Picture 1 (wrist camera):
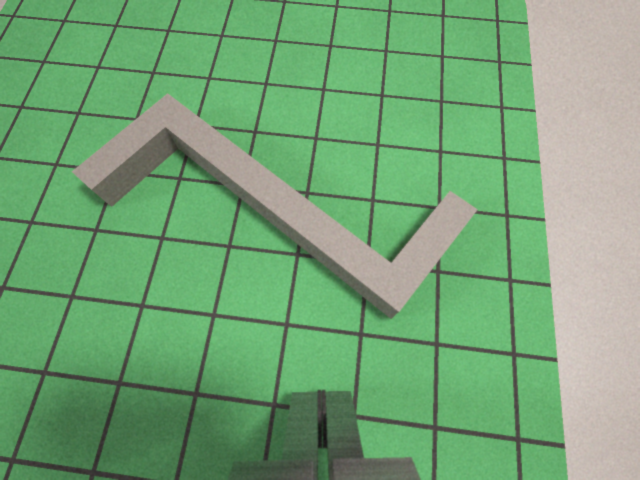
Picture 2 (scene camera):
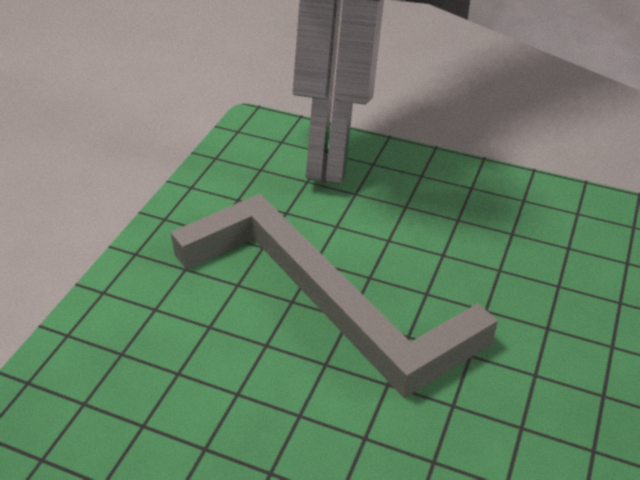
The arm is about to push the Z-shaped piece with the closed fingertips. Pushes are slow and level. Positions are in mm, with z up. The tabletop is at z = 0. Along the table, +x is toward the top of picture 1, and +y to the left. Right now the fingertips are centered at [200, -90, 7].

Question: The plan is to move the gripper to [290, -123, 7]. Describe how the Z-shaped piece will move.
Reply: It slides, and turns counterclockwise by about 25° (seen from above).

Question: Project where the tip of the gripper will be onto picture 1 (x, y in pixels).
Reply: [391, 197]

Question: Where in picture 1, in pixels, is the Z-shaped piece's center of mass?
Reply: [272, 199]

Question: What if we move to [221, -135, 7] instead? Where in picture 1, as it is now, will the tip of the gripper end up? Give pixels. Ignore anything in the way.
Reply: [434, 349]
